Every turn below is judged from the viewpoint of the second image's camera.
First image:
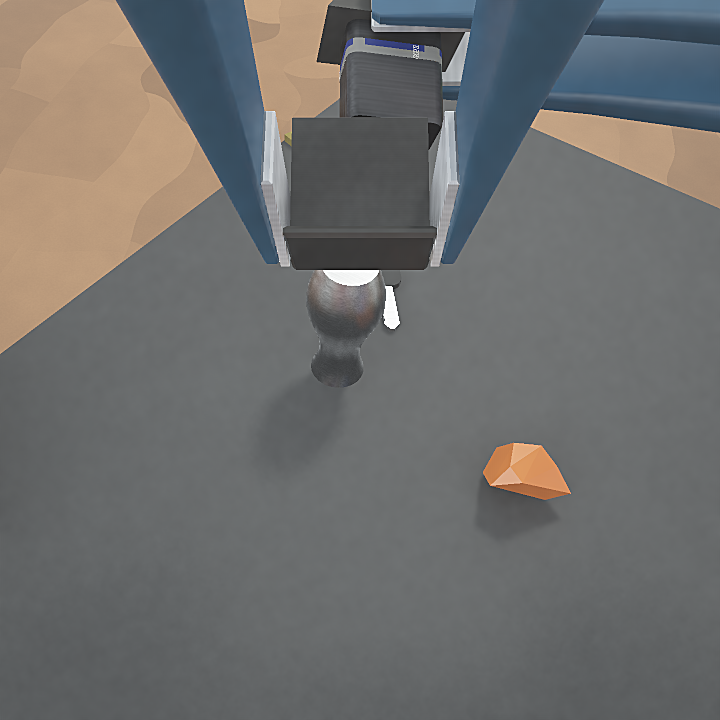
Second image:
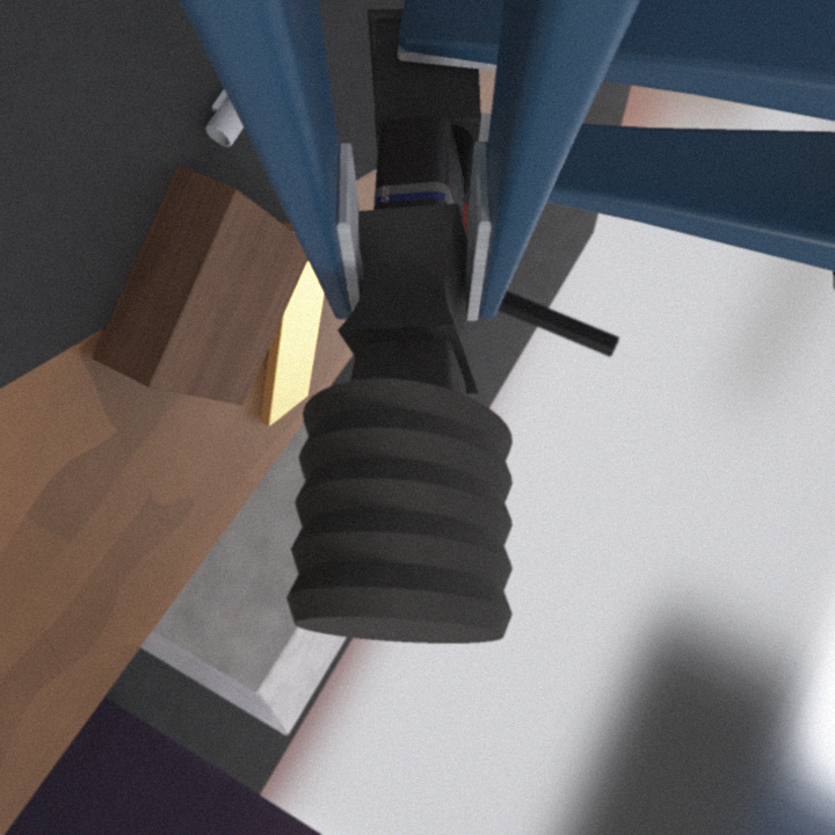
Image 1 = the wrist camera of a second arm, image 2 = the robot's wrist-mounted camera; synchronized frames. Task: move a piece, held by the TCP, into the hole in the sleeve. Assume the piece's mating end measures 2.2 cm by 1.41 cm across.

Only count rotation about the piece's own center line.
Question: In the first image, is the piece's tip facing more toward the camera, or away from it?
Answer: toward

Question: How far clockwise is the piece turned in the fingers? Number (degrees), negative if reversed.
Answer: -11

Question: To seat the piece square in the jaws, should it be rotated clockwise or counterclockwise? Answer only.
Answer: clockwise
